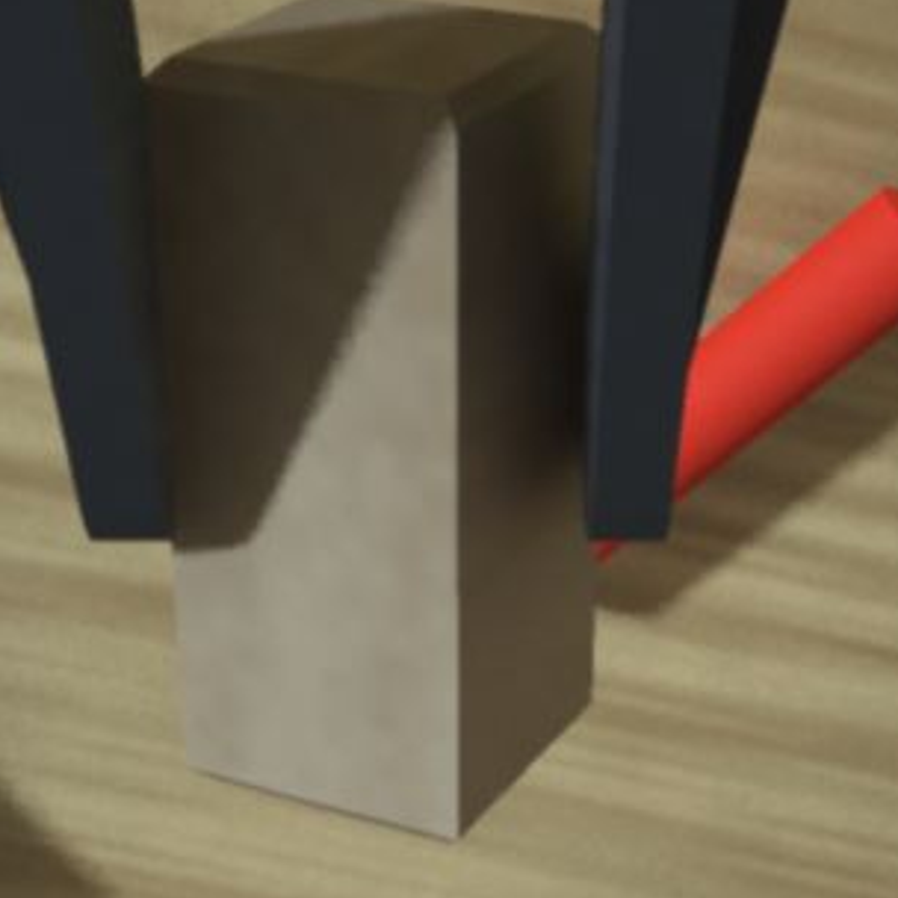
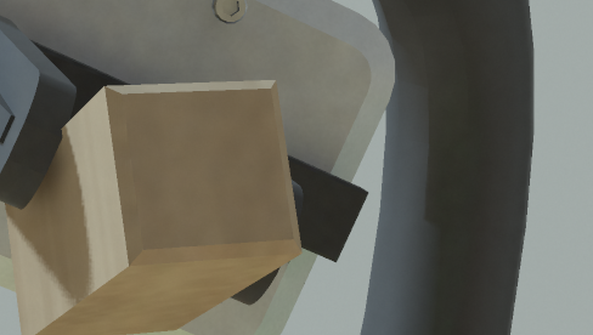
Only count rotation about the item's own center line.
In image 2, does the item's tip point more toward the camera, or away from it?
toward

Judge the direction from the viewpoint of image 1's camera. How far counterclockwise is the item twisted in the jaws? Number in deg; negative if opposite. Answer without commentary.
-27
